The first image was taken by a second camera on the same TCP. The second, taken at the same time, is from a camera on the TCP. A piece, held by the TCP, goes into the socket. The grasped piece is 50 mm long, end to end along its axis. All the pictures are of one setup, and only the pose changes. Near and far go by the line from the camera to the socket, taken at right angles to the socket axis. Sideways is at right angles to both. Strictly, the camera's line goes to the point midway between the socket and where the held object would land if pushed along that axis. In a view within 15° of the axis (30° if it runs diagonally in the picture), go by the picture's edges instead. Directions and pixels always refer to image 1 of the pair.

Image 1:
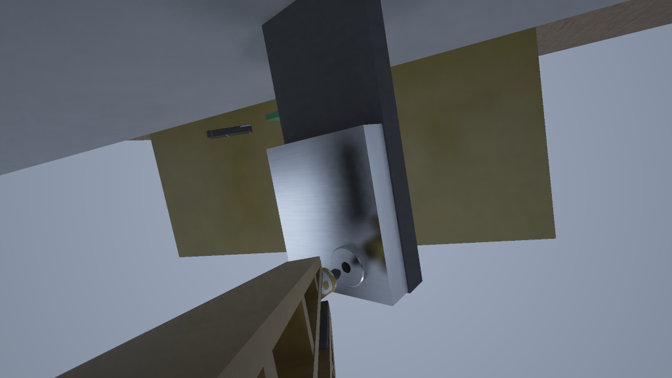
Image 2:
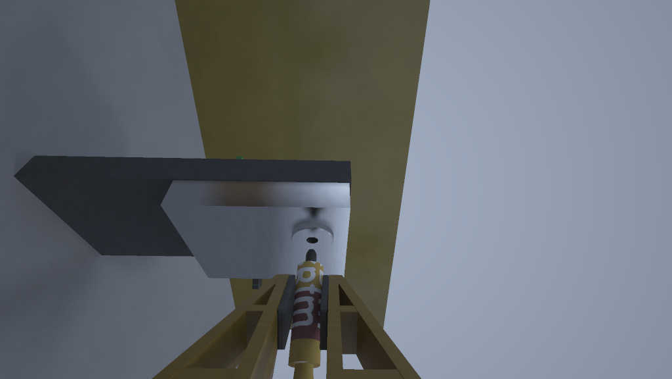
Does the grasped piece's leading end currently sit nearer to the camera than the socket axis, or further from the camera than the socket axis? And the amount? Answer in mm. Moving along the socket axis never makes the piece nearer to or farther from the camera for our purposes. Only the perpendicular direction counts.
0.0 mm
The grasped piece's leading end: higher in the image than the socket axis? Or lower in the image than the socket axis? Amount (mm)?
0.0 mm
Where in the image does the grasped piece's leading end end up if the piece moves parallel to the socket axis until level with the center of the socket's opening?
[346, 267]
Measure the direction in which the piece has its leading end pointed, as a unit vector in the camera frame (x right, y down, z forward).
[0.64, -0.20, 0.74]

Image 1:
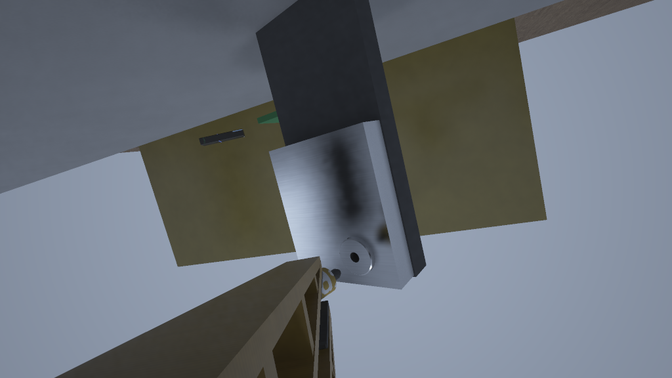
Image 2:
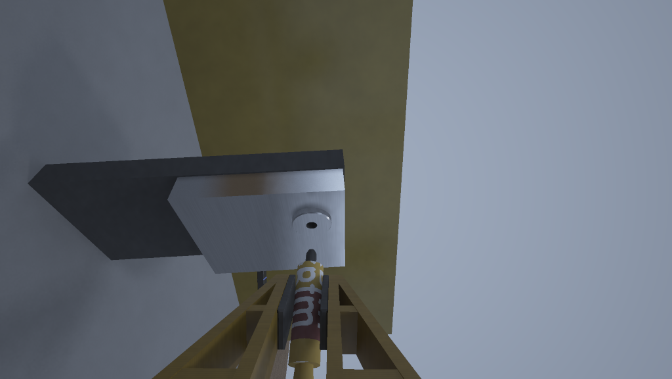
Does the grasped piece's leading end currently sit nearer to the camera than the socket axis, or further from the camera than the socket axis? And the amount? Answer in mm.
Nearer, 1.0 mm
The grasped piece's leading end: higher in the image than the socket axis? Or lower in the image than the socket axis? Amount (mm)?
Lower, 0.8 mm
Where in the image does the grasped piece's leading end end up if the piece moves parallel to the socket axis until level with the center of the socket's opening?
[357, 257]
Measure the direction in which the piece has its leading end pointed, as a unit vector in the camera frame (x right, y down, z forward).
[0.64, -0.20, 0.74]

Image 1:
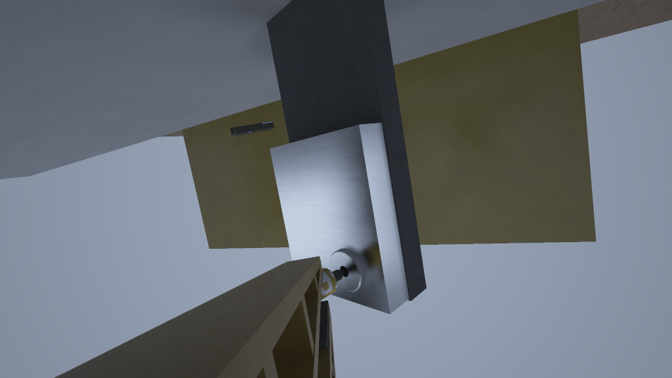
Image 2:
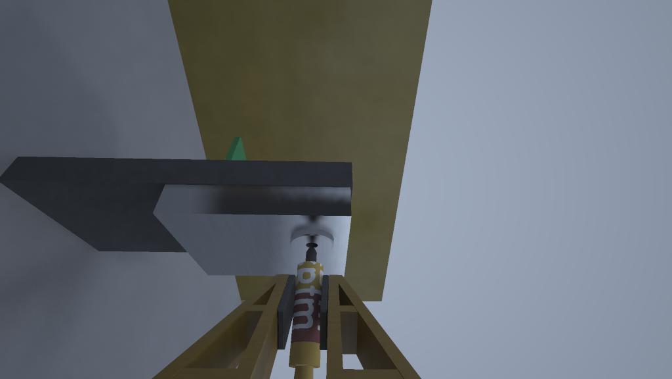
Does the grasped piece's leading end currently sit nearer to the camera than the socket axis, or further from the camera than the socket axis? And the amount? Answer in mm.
Nearer, 0.1 mm
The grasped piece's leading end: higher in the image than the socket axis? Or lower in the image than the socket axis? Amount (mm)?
0.0 mm
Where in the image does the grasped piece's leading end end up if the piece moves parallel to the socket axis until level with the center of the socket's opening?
[344, 271]
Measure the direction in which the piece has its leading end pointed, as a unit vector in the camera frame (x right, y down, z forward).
[0.72, -0.20, 0.67]

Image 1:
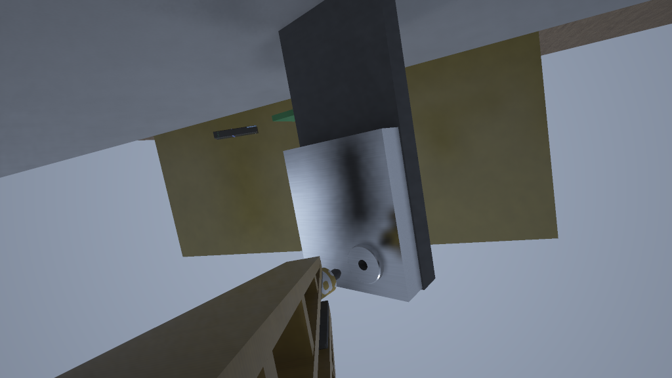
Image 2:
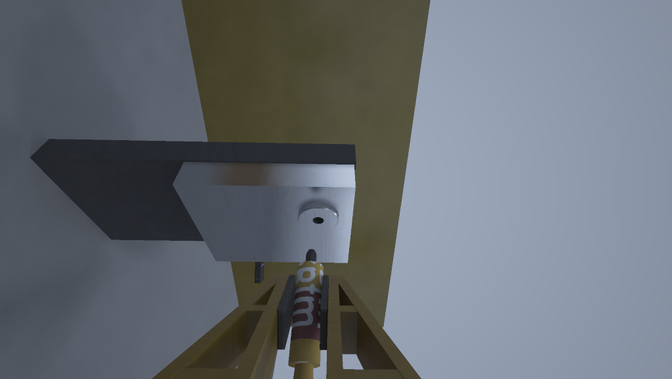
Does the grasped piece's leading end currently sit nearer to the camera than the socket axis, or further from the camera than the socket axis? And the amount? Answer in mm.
Further, 0.7 mm
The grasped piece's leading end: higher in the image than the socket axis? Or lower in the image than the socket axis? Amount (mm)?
Higher, 2.6 mm
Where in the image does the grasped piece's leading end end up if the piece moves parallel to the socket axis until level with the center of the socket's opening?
[358, 259]
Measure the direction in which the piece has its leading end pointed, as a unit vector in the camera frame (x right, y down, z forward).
[0.65, -0.20, 0.74]

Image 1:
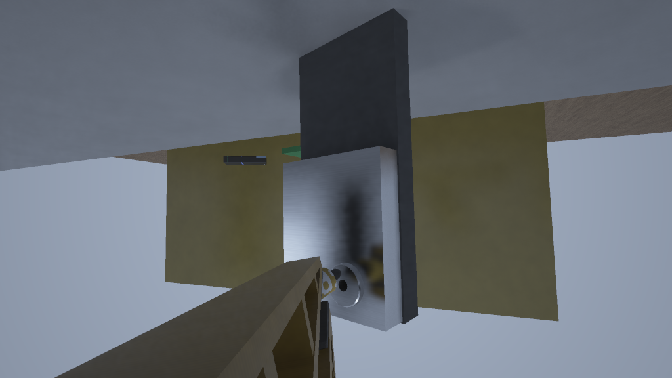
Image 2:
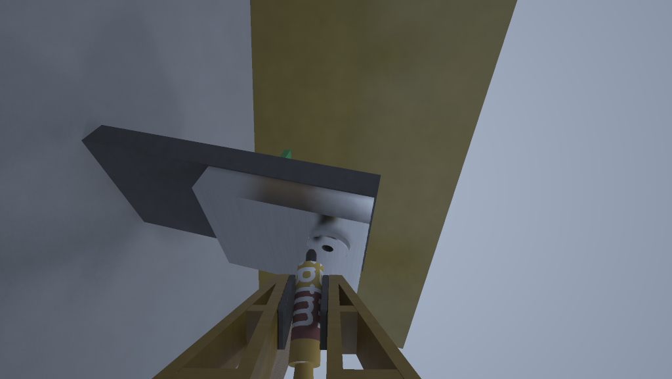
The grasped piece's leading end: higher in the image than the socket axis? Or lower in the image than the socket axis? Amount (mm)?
Higher, 4.8 mm
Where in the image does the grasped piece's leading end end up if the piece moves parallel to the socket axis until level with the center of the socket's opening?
[342, 271]
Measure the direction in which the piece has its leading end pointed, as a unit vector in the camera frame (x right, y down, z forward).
[0.64, -0.20, 0.74]
